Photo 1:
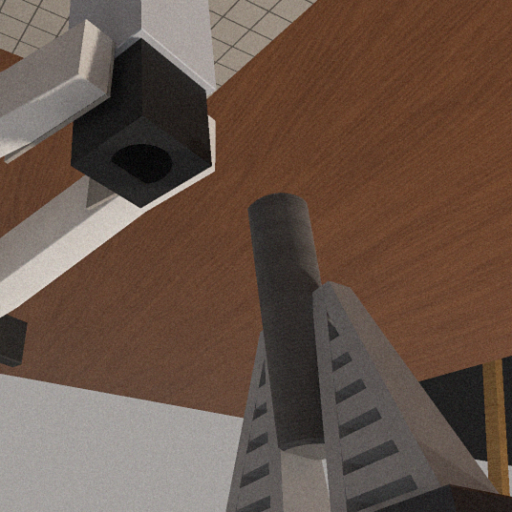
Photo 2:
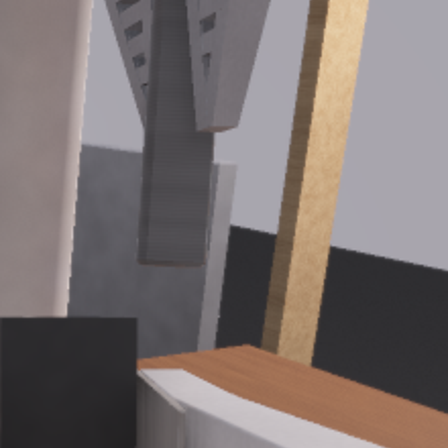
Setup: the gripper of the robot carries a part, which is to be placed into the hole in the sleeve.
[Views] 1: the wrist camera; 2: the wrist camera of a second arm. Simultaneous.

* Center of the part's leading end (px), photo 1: x=276, y=208
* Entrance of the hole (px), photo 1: x=141, y=165
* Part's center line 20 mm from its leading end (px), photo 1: x=291, y=308
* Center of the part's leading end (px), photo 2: x=170, y=266
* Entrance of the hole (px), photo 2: x=62, y=317
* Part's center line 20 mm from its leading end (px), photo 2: x=179, y=137
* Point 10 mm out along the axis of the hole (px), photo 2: x=63, y=246
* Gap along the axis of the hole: 7.9 mm
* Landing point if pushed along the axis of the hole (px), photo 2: x=169, y=316
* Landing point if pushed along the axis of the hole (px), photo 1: x=271, y=173
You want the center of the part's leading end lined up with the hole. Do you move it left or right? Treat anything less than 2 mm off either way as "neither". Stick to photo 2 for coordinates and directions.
Left
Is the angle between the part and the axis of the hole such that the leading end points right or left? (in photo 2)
Left
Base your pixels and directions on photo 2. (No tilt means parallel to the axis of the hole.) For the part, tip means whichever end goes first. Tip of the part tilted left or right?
Left
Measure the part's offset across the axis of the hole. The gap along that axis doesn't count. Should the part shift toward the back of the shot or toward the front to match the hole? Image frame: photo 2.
Toward the front
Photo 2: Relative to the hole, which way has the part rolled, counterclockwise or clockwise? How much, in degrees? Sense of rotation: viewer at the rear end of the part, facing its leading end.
1 degree counterclockwise
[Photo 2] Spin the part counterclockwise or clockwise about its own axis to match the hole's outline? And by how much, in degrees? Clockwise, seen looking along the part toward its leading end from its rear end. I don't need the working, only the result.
1 degree clockwise
